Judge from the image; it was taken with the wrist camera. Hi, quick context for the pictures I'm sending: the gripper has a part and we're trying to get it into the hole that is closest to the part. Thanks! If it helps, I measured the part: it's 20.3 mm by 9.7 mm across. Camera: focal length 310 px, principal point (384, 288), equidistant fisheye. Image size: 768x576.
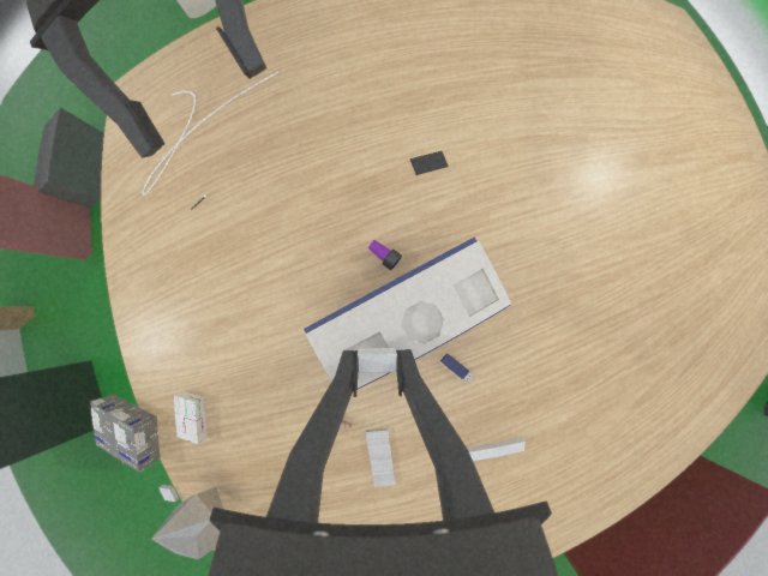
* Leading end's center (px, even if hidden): (377, 356)
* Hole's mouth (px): (367, 352)
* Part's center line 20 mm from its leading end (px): (377, 363)
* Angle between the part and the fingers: 27°
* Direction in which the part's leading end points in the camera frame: [-0.02, 0.04, 1.00]
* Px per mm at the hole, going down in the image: 1.6
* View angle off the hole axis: 11°
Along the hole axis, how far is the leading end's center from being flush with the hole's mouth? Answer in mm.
Unclear from nearly end-on: probably 2 to 22 mm. A look from the side would help.
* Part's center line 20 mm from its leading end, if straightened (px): (375, 363)
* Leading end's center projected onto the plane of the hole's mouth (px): (377, 353)
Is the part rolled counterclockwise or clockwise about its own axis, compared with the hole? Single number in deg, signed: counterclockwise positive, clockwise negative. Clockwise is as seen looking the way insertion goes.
-28
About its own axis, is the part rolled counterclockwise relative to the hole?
No
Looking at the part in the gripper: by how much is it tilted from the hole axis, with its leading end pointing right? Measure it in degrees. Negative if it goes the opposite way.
-3
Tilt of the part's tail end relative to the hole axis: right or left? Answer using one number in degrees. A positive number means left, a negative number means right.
-3
